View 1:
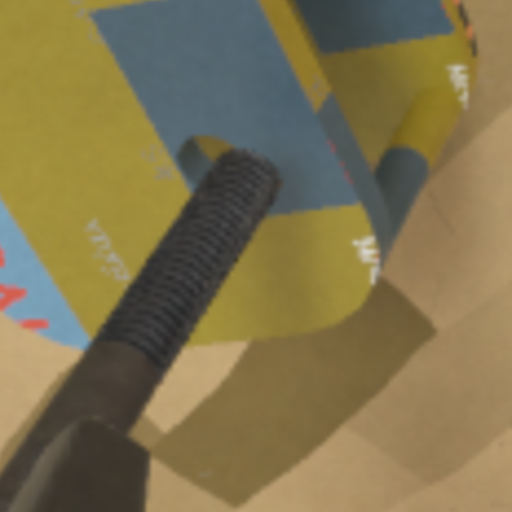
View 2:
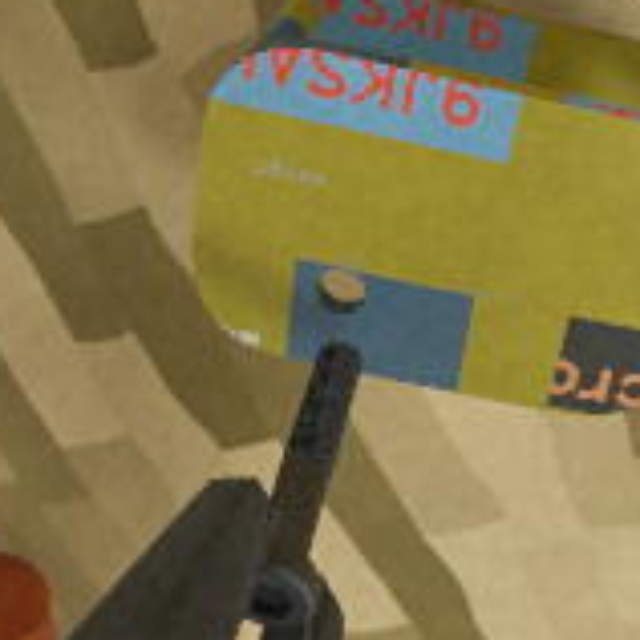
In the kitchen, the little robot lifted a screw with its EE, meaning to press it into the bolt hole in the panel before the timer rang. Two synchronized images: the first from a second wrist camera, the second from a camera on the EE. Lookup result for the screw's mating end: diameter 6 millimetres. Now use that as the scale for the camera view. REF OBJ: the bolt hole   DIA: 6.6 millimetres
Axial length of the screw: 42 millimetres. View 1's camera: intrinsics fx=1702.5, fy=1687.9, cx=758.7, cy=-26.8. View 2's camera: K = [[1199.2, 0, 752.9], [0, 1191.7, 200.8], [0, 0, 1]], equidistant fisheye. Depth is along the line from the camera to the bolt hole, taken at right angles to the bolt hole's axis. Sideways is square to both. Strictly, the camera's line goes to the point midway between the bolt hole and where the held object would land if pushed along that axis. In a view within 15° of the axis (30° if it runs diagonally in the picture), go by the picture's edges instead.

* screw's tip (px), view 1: [249, 174]
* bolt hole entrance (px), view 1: [213, 165]
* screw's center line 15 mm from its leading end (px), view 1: [169, 297]
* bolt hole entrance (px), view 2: [340, 292]
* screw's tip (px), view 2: [340, 359]
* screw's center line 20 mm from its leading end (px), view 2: [309, 459]
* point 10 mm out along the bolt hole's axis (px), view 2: [324, 334]
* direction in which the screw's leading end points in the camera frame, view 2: [-0.11, -0.45, 0.89]
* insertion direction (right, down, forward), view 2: [-0.10, -0.44, 0.89]
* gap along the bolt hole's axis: 4.9 mm
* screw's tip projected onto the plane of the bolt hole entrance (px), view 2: [347, 338]
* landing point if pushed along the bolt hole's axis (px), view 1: [272, 138]

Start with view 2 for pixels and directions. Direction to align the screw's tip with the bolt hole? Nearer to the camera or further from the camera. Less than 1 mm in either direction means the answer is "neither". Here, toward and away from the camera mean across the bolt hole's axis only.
nearer

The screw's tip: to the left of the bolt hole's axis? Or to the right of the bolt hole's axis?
right

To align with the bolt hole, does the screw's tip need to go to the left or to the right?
left

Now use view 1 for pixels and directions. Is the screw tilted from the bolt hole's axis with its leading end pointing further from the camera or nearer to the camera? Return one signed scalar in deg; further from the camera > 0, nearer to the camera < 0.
0
